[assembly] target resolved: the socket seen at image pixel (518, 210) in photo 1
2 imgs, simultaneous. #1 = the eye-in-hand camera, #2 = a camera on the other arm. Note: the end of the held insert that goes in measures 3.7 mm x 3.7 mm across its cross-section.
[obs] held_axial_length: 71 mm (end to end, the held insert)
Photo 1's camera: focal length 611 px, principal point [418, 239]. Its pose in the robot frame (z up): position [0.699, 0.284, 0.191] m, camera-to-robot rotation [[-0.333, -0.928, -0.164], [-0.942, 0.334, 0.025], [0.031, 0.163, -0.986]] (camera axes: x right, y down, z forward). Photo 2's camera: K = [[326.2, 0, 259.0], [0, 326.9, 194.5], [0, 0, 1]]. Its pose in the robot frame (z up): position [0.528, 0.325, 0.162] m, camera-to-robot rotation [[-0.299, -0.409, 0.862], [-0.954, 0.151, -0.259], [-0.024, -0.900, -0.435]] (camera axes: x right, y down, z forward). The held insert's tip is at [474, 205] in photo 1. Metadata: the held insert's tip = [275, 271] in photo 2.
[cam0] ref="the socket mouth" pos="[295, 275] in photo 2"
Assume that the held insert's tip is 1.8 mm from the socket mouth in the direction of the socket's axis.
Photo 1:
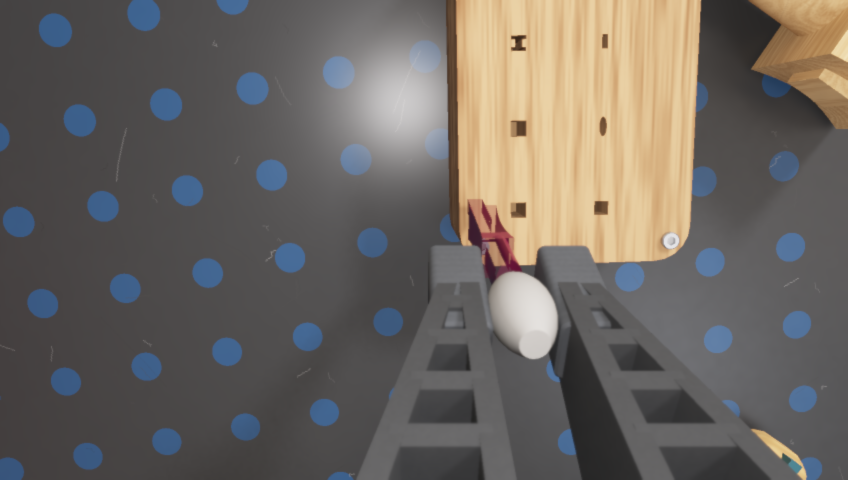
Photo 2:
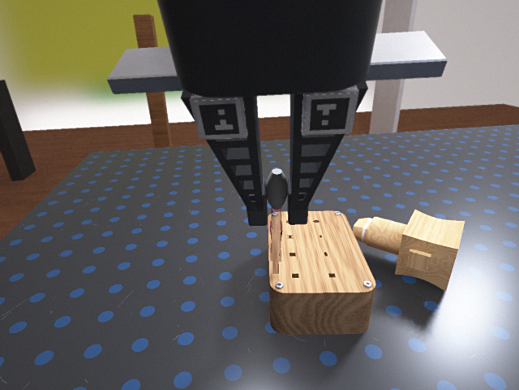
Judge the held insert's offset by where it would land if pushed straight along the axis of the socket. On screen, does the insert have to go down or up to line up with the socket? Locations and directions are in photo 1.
Down
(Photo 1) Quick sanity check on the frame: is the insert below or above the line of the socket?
Above
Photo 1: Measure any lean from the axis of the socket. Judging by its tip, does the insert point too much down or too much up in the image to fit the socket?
up
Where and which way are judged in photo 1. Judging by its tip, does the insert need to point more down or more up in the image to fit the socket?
down
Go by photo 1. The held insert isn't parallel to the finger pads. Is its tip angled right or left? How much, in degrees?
left, 2°
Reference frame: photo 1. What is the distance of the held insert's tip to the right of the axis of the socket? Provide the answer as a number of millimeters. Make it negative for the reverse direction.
-11.8
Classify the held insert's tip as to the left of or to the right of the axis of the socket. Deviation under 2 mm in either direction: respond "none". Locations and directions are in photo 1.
left
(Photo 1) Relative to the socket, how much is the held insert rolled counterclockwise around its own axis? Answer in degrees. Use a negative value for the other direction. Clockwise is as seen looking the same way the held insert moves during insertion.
-1
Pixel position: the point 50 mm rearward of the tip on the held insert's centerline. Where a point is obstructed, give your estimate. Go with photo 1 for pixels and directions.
[509, 285]
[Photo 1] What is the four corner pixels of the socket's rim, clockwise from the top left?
[510, 203], [526, 202], [526, 217], [510, 218]
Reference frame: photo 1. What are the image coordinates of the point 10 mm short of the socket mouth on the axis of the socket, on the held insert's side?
[526, 215]
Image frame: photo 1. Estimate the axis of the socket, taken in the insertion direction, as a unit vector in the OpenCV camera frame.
[-0.03, -0.16, 0.99]
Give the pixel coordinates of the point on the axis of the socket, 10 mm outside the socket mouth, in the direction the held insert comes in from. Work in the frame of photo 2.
[295, 262]
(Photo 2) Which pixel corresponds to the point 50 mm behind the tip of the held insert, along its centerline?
[276, 206]
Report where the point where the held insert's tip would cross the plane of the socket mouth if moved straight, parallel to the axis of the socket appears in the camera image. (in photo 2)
[275, 273]
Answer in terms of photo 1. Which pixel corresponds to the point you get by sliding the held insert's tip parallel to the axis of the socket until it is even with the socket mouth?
[473, 204]
